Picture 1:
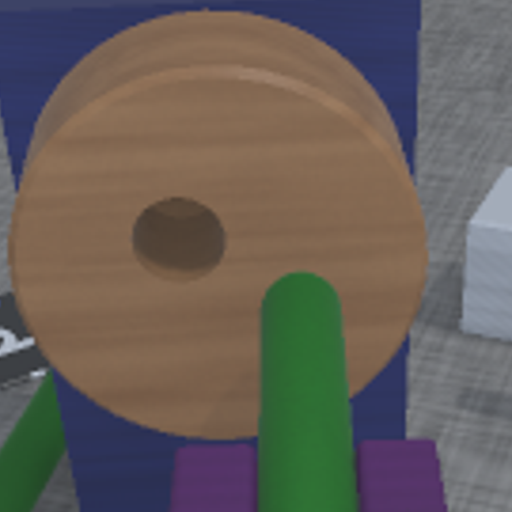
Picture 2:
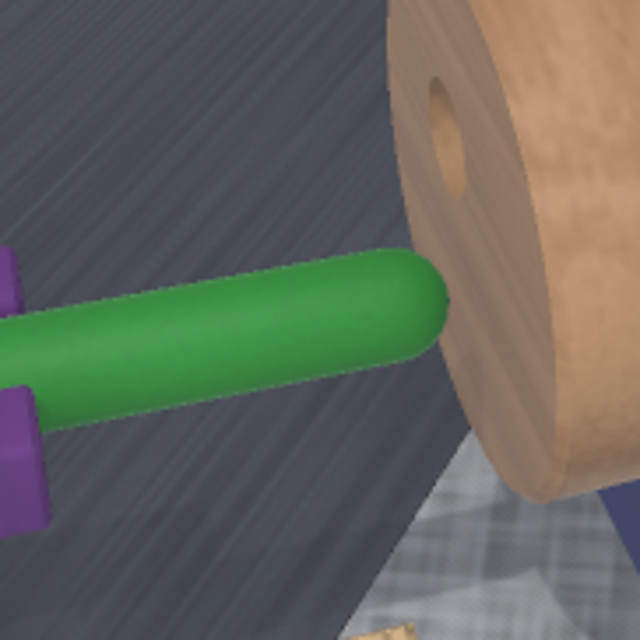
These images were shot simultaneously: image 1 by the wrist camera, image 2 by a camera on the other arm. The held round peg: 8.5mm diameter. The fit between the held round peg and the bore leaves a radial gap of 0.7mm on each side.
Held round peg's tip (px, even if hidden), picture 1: x=300, y=292
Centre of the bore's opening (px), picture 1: x=178, y=241
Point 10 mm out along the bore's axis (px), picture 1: x=177, y=289
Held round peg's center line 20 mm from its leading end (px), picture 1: x=304, y=401
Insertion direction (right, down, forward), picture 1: [-0.08, -0.64, 0.76]
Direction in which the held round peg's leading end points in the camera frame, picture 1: [-0.03, -0.64, 0.76]
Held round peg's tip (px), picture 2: x=446, y=294
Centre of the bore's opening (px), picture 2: x=446, y=137
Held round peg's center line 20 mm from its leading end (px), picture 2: x=178, y=345
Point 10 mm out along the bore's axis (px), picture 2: x=322, y=163
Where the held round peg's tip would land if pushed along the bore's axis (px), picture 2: x=496, y=282
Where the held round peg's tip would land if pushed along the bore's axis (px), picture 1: x=298, y=274

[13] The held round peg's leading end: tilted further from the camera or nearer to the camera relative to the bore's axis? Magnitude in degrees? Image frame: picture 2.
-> 2.2 degrees nearer

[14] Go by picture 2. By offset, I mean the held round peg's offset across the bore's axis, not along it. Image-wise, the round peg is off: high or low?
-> Low

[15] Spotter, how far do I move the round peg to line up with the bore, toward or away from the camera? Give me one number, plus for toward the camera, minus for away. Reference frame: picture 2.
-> -6.5 mm

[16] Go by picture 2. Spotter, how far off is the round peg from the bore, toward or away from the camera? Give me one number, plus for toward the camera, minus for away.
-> +6.5 mm

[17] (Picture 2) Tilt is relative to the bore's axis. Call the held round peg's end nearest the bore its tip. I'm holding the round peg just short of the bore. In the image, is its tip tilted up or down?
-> Down

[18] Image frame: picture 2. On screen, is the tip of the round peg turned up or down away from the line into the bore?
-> down
